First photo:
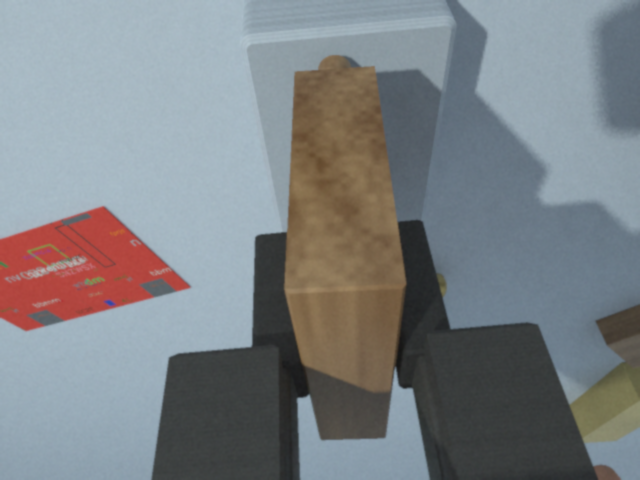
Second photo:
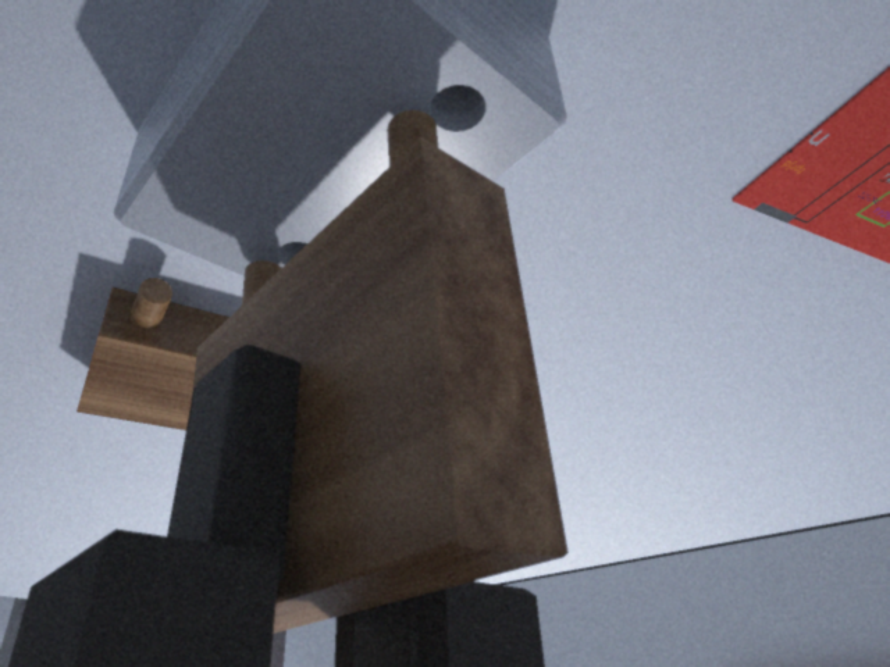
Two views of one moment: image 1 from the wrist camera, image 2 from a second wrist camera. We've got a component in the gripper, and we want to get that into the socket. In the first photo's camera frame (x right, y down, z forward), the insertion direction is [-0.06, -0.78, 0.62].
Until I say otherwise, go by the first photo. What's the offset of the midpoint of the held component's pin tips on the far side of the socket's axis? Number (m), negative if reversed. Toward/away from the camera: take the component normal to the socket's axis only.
-0.0052
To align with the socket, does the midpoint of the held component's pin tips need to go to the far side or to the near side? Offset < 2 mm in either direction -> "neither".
far side
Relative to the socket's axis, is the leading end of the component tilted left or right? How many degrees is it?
right, 3°
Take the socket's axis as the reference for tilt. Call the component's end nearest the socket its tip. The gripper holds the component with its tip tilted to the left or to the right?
The tip is tilted to the right.
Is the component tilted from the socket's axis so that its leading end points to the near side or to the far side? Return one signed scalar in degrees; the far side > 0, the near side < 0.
0
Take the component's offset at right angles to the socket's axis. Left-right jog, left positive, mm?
4.1 mm
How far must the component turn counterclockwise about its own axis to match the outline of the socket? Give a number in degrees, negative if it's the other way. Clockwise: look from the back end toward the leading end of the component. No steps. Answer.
0
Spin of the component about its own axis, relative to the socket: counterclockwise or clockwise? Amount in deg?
0°
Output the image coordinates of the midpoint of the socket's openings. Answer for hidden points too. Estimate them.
x=323, y=159
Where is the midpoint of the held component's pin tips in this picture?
x=338, y=146
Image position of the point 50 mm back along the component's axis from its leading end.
x=347, y=333
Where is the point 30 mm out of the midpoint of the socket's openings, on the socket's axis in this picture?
x=332, y=254
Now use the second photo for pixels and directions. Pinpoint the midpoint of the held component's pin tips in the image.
x=329, y=207
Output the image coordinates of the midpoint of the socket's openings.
x=369, y=191
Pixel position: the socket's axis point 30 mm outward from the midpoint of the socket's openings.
x=365, y=352
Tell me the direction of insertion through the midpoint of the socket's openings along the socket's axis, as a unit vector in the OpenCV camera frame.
[-0.04, -0.84, 0.53]
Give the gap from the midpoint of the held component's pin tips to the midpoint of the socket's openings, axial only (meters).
0.0018 m
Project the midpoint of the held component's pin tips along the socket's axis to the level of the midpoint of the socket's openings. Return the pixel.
x=329, y=199
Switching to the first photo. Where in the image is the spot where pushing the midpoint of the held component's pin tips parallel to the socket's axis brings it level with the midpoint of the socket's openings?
x=337, y=141
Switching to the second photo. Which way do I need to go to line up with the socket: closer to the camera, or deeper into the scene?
Closer to the camera.
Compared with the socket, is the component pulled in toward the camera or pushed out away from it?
Pushed out
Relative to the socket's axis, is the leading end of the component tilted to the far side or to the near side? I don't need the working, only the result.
near side
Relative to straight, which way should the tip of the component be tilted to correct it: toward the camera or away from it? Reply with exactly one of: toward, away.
away
